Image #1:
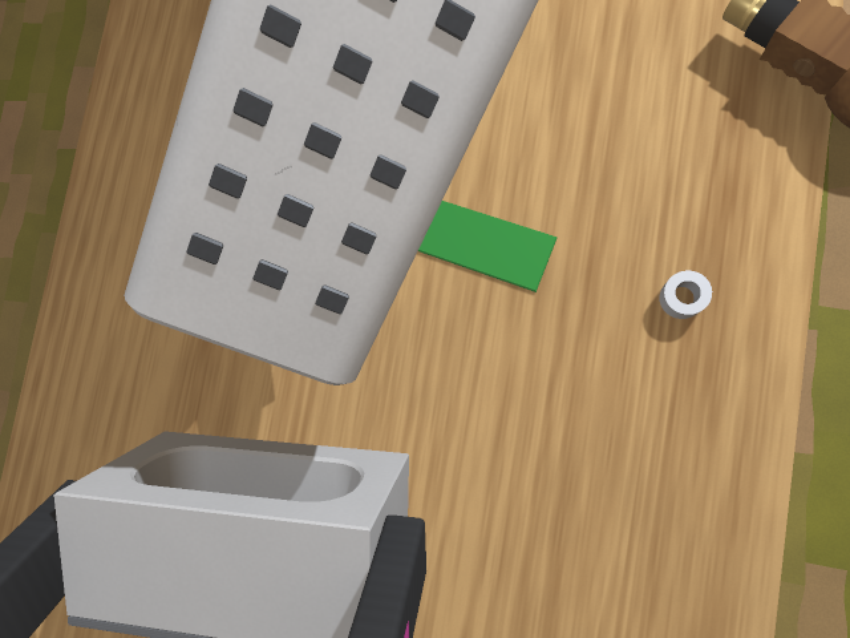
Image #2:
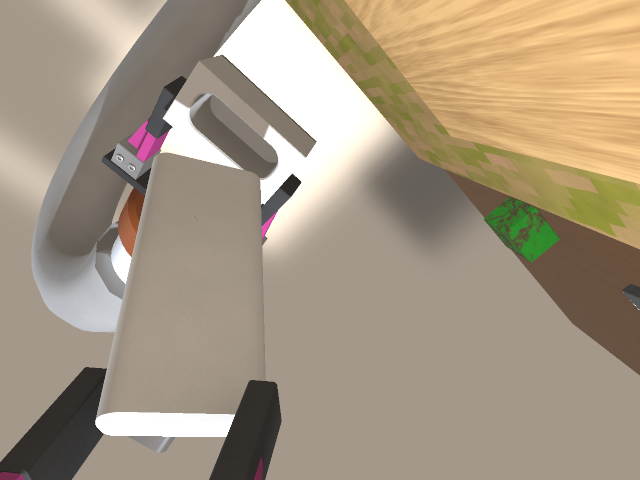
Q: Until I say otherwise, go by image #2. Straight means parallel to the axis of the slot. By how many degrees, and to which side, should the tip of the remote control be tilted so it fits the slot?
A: 15° to the right
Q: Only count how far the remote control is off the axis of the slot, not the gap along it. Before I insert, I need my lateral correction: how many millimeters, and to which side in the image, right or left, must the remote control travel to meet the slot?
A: 1.2 mm, right
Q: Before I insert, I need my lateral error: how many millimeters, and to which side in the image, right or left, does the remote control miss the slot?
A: 1.2 mm, left
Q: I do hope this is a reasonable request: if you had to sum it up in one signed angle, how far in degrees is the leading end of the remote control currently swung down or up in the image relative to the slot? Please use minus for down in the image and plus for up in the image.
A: +21°
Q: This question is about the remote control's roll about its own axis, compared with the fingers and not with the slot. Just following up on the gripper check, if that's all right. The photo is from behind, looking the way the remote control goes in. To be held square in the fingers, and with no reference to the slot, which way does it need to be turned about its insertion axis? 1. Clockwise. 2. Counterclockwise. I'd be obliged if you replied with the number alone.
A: 2
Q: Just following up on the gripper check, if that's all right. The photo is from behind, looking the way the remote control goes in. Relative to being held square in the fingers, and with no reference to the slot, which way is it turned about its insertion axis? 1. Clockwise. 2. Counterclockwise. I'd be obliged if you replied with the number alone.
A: 1
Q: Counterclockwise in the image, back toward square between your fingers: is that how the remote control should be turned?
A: Yes
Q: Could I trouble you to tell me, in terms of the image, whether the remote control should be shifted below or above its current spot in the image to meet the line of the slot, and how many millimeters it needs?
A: Above, 7.5 mm
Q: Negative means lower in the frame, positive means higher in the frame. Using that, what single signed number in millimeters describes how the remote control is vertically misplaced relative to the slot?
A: -7.5 mm
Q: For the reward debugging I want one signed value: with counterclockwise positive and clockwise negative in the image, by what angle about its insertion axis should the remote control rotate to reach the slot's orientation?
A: -18°
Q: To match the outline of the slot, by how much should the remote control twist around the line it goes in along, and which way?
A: Clockwise, 18°.
